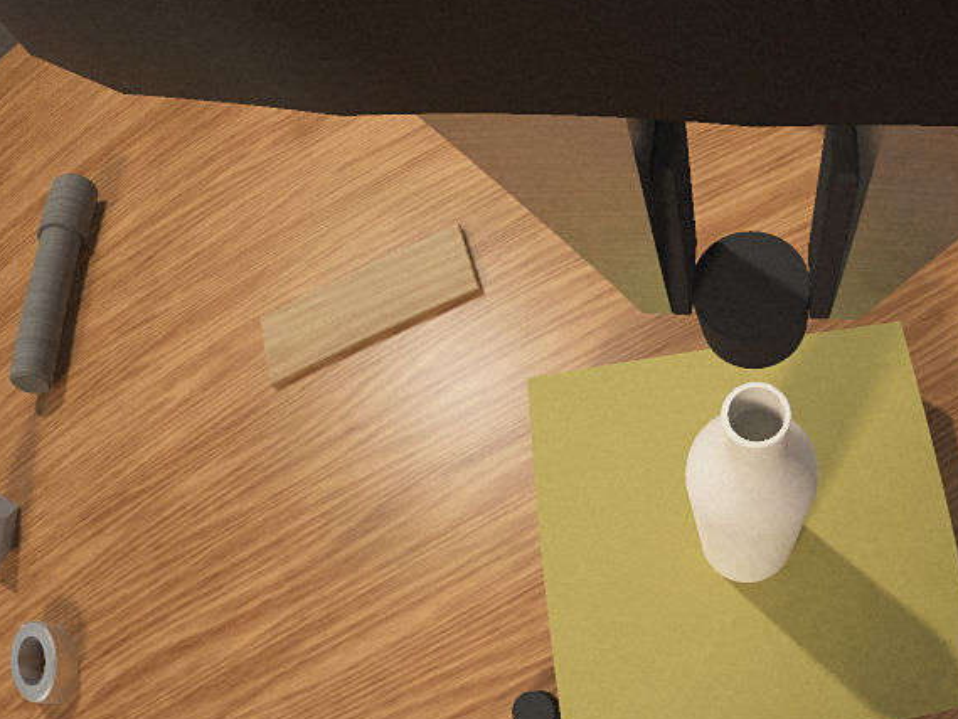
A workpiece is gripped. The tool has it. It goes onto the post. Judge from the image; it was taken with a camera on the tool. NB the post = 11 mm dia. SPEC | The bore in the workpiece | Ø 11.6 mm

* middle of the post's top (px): (756, 414)
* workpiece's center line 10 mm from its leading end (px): (750, 291)
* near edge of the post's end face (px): (754, 447)
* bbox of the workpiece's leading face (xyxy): [701, 269, 807, 369]
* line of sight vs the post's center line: 20 degrees
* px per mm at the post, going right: 6.4
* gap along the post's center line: 20 mm
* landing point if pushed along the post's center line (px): (751, 373)
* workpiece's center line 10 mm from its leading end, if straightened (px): (755, 281)

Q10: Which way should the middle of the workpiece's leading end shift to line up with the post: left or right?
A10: right

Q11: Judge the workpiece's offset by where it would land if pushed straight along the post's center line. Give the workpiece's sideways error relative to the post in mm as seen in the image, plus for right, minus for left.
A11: -1 mm

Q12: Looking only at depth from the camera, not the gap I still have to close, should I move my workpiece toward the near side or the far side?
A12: Toward the near side.

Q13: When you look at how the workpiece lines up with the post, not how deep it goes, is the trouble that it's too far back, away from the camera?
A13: Yes

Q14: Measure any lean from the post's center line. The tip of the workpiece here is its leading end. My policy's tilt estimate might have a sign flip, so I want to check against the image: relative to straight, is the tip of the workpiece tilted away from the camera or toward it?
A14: The tip is tilted away from the camera.

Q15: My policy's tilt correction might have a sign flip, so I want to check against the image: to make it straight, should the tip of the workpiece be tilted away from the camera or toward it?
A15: The tip should be tilted toward the camera.

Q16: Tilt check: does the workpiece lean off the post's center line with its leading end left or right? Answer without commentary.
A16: right

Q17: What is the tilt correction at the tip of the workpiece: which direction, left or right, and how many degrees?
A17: Left, 3°
